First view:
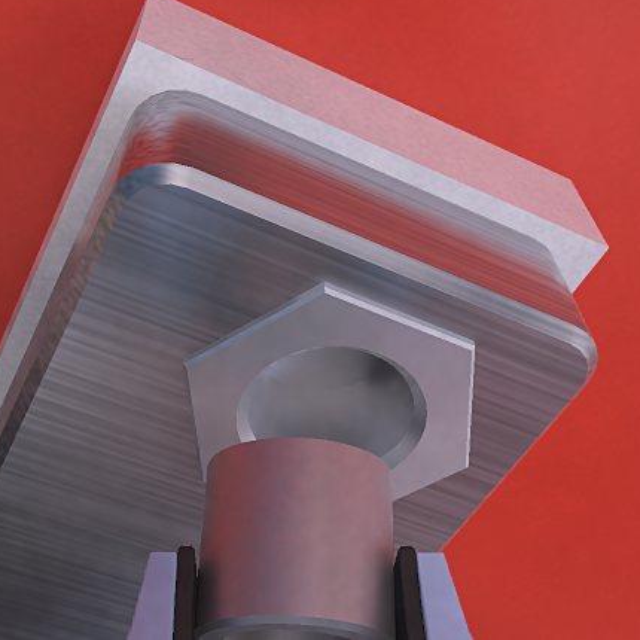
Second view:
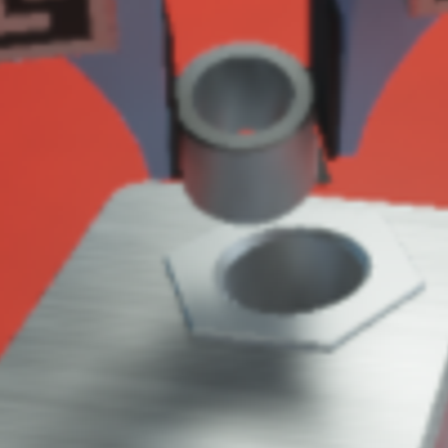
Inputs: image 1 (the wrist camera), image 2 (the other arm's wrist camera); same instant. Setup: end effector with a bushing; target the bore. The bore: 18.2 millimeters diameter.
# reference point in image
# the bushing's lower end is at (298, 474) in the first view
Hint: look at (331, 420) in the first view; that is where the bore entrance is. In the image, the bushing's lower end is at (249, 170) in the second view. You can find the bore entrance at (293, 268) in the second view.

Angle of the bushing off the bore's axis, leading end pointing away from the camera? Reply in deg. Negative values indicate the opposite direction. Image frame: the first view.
-22
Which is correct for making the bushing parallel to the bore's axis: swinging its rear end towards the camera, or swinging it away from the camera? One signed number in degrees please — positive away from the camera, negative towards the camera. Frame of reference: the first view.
-22
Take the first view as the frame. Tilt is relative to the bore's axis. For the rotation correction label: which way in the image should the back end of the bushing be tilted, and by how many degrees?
Right, 5°
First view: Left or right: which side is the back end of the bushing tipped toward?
Left
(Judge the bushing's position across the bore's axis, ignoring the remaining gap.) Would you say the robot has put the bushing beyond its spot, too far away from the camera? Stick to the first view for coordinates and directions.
No
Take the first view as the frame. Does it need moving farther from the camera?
Yes.
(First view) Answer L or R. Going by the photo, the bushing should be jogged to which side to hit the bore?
R
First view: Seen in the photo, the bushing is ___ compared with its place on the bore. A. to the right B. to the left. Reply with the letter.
B
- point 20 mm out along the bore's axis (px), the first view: (346, 575)
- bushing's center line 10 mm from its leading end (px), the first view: (295, 583)
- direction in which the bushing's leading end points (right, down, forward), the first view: [0.06, -0.82, 0.57]
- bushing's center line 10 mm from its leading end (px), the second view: (245, 121)
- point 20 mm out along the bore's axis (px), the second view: (285, 133)
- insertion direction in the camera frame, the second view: [-0.01, 0.87, 0.49]
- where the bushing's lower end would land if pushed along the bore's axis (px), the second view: (255, 252)
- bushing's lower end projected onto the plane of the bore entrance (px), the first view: (294, 385)
